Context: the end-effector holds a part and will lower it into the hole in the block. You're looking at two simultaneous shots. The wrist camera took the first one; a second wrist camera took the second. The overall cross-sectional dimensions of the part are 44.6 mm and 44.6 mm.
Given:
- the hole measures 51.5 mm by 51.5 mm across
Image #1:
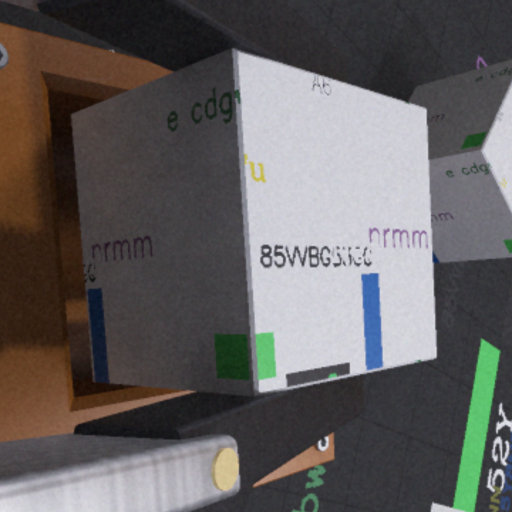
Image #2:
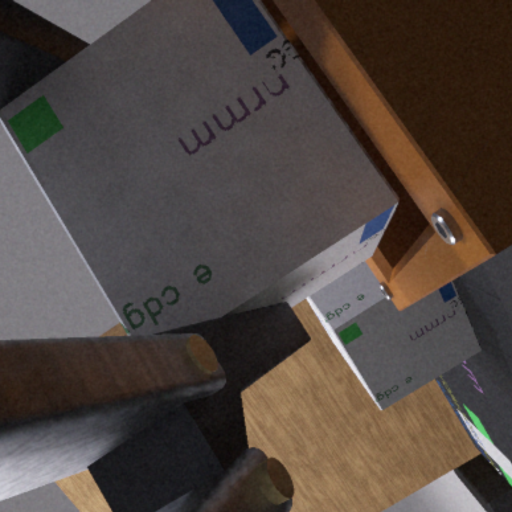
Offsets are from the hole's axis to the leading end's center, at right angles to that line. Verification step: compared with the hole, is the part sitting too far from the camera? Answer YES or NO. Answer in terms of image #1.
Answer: NO
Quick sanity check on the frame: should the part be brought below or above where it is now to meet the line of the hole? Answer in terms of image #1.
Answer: Above
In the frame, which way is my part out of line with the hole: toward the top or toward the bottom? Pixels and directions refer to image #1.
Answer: bottom
